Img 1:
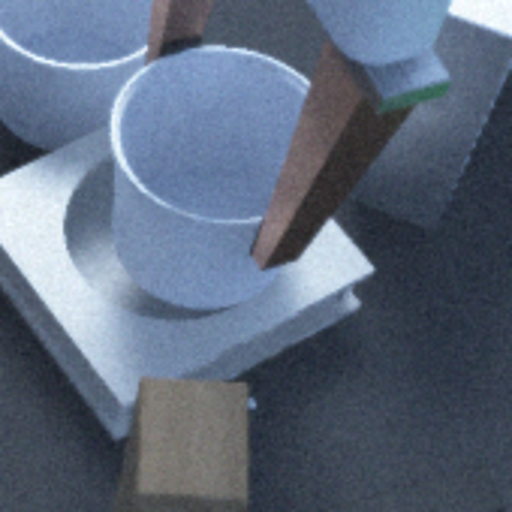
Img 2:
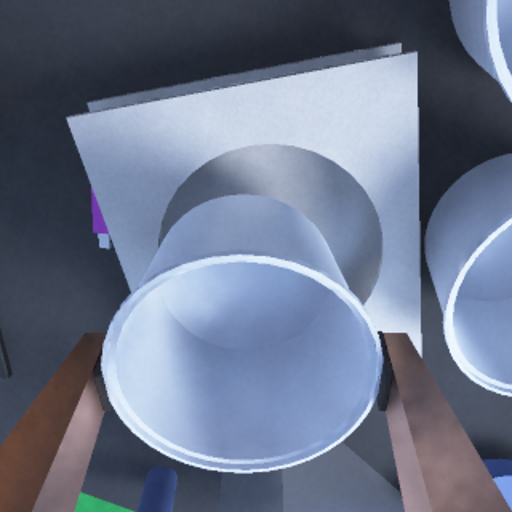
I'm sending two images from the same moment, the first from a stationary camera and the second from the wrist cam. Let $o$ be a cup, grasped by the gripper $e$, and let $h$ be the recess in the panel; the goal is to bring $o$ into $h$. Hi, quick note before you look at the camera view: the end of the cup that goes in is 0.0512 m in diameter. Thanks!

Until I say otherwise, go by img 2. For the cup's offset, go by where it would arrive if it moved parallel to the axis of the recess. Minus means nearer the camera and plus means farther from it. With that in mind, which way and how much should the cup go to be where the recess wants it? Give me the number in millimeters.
-5.7 mm

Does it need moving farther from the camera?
No.

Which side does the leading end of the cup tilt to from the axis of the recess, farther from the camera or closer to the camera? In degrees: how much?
Closer, 1 degree

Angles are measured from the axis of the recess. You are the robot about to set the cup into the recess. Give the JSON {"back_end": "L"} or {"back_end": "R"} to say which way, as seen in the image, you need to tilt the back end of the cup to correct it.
{"back_end": "L"}

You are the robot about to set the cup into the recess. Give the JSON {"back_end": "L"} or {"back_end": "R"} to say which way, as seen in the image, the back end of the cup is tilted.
{"back_end": "R"}
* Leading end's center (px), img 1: [199, 237]
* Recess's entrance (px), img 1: [171, 229]
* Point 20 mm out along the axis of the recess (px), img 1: [180, 186]
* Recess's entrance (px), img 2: [271, 259]
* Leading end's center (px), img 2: [245, 280]
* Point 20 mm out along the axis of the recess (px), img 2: [271, 294]
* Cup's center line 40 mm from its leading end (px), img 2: [244, 366]
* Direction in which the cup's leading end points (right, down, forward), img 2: [-0.04, -0.59, 0.80]
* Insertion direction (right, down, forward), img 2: [-0.01, -0.58, 0.82]
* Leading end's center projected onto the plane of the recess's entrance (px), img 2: [245, 276]
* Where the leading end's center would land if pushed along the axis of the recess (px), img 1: [198, 242]

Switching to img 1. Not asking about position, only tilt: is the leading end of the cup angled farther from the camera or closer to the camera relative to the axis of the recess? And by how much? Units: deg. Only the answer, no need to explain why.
Closer, 2 degrees

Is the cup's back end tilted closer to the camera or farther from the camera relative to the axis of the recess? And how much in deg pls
Farther, 2 degrees
